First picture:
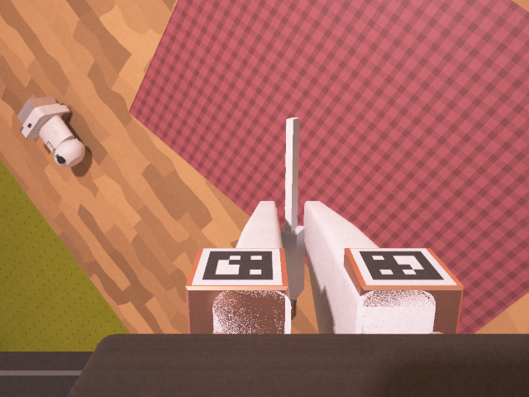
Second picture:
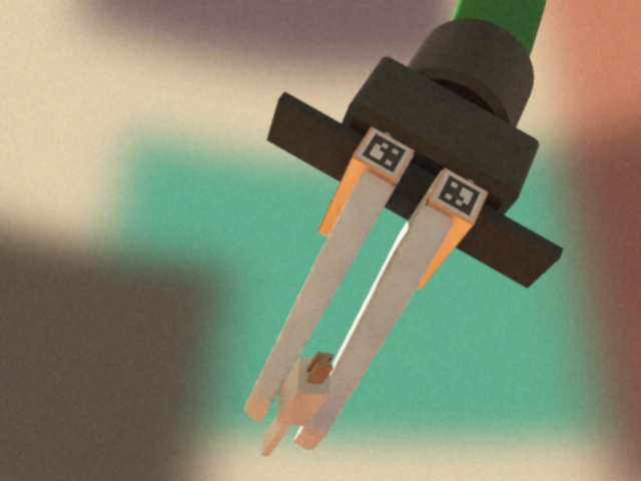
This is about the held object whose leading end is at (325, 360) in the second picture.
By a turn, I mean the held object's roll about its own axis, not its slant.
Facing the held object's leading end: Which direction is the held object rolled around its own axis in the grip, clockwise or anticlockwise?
anticlockwise
